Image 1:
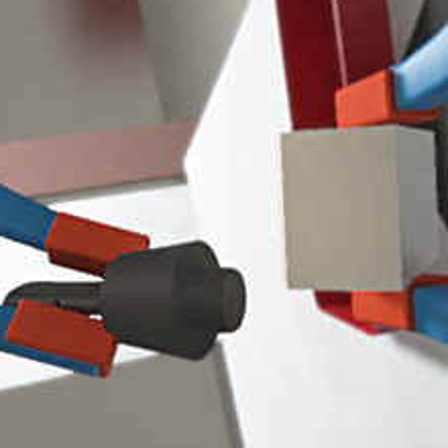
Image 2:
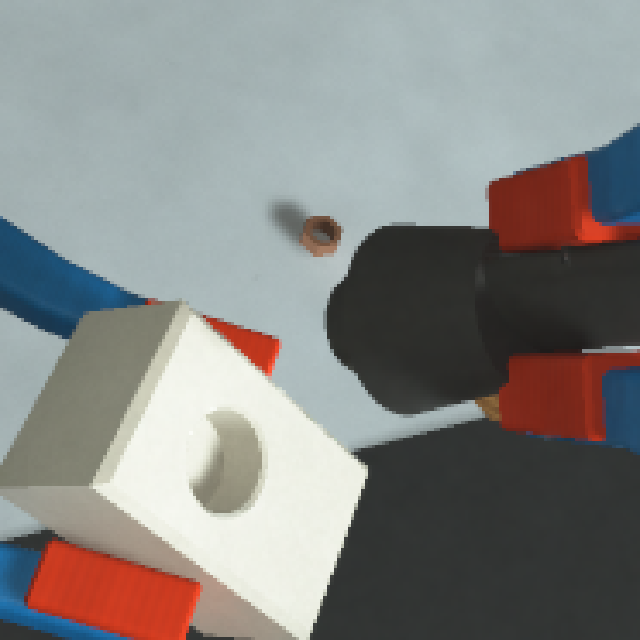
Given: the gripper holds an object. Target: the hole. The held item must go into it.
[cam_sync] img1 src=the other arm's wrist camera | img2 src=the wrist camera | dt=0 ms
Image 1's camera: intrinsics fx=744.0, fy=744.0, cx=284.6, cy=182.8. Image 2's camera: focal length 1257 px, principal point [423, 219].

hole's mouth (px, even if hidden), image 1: [305, 202]
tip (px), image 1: [235, 300]
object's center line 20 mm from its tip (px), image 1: [125, 298]
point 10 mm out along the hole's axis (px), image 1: [245, 203]
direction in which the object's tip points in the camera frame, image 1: [0.94, -0.04, -0.33]
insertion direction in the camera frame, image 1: [0.94, -0.04, -0.33]
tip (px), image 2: [357, 324]
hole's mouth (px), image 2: [228, 460]
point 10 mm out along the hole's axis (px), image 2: [299, 459]
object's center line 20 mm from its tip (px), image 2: [519, 306]
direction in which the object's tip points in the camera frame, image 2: [-0.80, 0.13, 0.59]
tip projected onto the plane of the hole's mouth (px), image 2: [273, 333]
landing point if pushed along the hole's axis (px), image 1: [307, 301]

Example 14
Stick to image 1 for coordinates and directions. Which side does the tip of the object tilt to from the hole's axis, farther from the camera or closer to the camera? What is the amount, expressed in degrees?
0 degrees

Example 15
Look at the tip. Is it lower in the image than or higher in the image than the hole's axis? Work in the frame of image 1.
lower

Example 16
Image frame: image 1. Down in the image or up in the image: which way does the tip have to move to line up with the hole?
up

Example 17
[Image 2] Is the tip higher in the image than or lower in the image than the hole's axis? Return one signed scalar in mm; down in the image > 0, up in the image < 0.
-13

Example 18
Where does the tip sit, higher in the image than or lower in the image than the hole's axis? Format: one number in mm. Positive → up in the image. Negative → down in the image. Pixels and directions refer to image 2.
13
